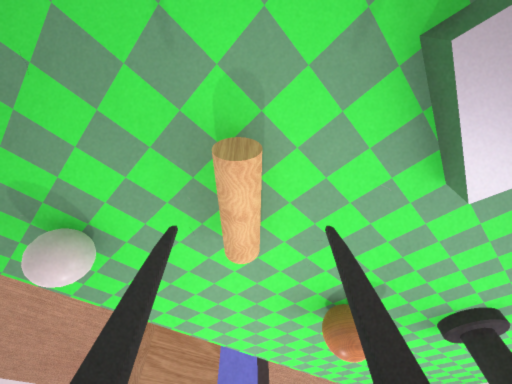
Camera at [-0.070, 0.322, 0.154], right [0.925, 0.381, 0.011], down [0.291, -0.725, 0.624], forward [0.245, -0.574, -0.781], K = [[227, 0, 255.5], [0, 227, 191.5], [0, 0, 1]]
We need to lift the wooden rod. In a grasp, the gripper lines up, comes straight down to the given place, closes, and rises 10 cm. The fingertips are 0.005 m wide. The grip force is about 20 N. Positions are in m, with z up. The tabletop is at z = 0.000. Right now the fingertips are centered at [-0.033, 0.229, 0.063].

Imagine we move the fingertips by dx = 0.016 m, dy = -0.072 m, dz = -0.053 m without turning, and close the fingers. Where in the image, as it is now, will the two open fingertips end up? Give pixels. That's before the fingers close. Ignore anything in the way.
[195, 237] and [284, 237]

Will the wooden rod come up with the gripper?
Yes
